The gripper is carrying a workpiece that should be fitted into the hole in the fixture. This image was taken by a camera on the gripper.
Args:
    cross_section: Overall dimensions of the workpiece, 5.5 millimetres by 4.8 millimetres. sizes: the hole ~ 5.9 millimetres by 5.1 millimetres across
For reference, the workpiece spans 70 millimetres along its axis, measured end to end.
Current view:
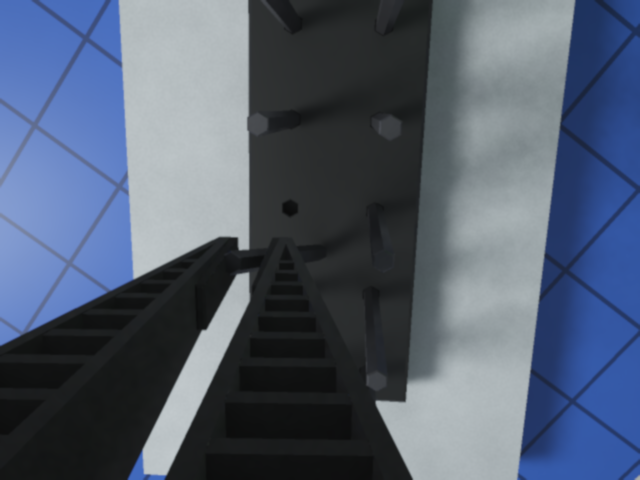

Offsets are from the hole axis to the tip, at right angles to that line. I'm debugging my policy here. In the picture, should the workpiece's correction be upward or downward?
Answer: Upward
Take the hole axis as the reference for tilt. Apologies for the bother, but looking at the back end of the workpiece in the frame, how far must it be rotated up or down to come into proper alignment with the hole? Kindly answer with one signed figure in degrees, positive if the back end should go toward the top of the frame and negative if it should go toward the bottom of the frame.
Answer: -12°
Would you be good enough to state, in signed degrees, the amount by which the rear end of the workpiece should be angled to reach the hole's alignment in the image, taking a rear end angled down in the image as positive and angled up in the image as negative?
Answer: +12°
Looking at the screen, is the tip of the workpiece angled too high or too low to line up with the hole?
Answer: Too low
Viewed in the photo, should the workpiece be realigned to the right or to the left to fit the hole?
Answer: Left
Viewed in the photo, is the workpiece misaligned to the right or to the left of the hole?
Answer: Right
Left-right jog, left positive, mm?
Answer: 10.1 mm
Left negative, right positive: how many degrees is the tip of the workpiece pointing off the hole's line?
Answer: 13°
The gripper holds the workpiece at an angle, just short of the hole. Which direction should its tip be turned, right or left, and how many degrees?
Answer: Left, 13 degrees
